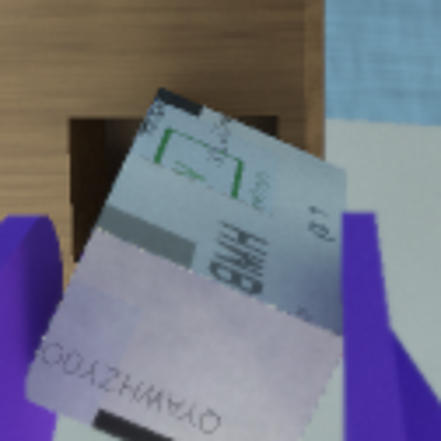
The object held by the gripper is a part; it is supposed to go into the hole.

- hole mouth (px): [174, 190]
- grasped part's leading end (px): [223, 191]
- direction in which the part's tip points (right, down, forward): [0.00, -0.20, 0.98]
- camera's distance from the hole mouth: 15.5 cm
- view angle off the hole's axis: 17 degrees
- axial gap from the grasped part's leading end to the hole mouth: 0.9 mm
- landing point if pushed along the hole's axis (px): [224, 189]
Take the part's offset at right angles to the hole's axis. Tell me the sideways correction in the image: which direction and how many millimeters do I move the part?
Left, 4.9 mm
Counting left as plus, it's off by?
-4.9 mm
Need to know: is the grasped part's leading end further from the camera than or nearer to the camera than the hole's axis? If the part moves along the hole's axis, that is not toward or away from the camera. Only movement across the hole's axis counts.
nearer
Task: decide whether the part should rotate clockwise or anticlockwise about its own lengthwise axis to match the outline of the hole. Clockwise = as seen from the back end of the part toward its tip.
anticlockwise
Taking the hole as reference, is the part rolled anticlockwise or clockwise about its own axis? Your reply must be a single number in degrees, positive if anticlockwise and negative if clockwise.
-26
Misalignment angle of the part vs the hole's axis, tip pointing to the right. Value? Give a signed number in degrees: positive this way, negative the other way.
-1
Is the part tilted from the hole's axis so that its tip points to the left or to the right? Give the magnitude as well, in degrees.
1 degree left
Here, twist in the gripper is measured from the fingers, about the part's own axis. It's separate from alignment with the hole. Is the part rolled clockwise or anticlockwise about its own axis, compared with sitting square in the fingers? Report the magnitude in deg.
26 degrees clockwise
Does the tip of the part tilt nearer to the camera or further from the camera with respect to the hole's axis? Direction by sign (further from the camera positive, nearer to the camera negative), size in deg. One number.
-3
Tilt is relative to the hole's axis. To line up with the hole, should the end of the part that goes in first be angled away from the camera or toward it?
away
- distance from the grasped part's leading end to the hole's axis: 5.3 mm
